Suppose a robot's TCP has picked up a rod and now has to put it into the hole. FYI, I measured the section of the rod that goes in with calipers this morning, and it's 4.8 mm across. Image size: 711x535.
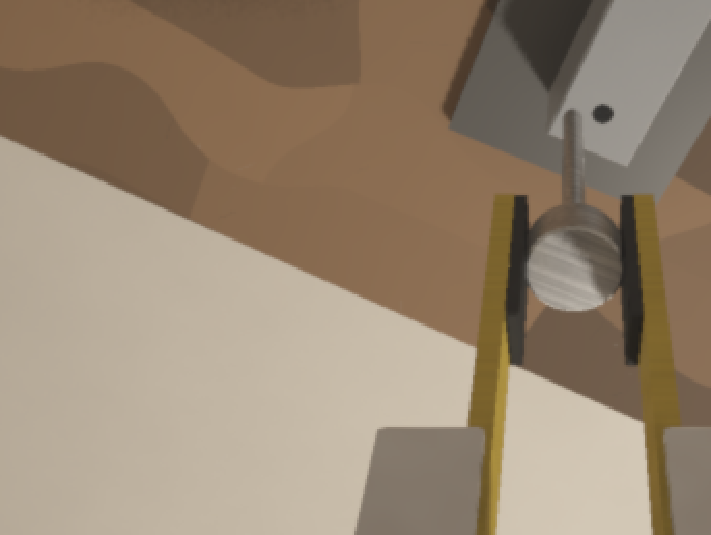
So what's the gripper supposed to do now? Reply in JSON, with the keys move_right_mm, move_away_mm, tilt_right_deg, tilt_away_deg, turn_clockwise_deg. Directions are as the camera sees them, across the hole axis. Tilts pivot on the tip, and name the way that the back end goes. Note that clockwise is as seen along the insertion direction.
{"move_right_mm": 7.9, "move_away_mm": 8.0, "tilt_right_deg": 0, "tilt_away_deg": 3, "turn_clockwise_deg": 0}
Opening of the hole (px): (602,114)
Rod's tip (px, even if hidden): (572,117)
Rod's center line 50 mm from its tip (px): (573,209)
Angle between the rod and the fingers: 14°
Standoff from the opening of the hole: 19.9 mm
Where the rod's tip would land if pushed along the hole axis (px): (572,88)
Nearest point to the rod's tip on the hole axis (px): (605,144)
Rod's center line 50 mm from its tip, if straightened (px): (574,221)
